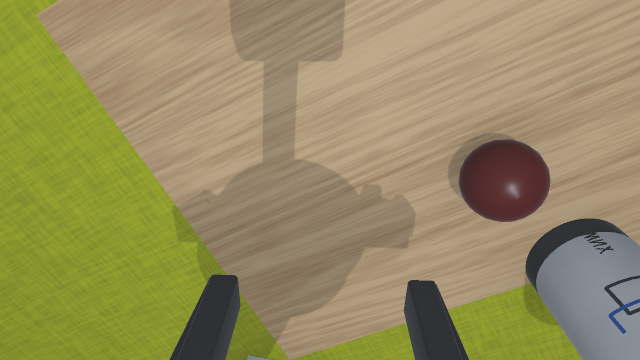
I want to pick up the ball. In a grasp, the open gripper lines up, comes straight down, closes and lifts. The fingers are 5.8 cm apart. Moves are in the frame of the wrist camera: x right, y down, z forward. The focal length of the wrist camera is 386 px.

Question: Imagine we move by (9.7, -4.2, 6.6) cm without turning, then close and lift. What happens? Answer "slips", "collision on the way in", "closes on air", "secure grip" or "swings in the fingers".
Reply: secure grip

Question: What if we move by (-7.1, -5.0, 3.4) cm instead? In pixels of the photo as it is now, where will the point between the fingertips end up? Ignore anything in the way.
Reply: (158, 155)

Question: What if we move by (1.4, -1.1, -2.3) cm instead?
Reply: (369, 279)

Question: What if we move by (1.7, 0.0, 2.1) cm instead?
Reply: (362, 278)

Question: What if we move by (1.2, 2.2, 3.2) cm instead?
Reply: (348, 321)
